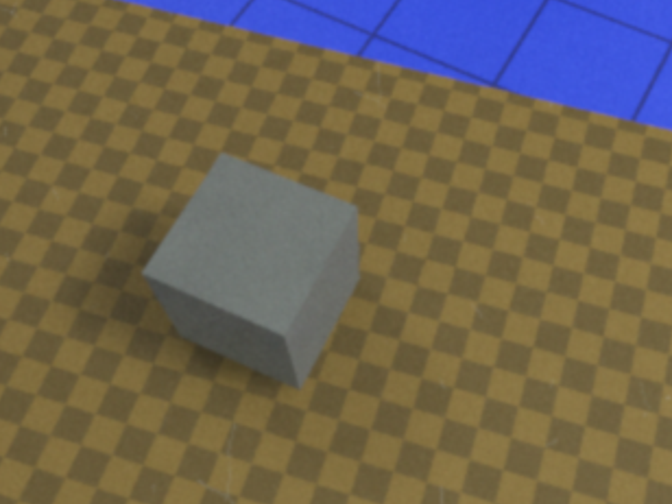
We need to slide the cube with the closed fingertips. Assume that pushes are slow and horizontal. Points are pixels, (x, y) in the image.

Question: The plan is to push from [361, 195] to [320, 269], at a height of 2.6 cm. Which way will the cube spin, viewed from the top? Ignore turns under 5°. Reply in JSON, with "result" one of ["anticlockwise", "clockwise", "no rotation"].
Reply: {"result": "clockwise"}
